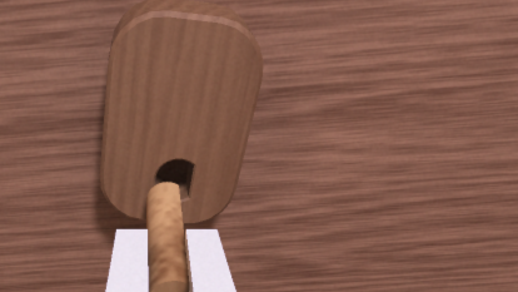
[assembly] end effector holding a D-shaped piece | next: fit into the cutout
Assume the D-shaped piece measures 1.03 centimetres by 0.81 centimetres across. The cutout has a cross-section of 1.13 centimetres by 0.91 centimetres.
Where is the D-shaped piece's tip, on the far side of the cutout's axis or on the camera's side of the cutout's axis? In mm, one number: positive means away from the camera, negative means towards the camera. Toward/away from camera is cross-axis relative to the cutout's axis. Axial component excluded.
4.0
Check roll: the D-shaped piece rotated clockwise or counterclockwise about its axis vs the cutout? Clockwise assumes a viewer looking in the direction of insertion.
Counterclockwise
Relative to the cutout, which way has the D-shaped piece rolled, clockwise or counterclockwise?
Counterclockwise
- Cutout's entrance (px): (177, 181)
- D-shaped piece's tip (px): (166, 200)
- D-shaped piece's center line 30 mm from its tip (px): (171, 270)
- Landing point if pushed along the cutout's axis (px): (166, 196)
